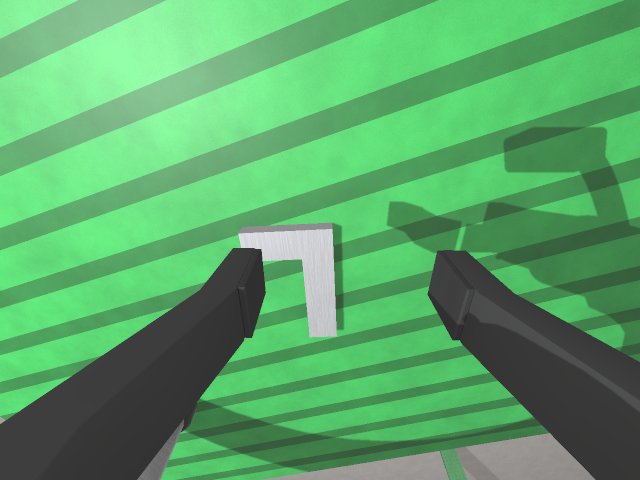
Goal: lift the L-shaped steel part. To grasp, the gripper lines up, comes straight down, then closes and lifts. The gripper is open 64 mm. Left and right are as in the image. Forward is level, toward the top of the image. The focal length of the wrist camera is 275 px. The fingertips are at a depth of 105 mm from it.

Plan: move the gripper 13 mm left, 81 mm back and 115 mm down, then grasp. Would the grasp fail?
Yes

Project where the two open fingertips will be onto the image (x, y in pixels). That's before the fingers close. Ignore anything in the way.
[283, 277] and [355, 278]

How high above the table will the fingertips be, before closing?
22 mm
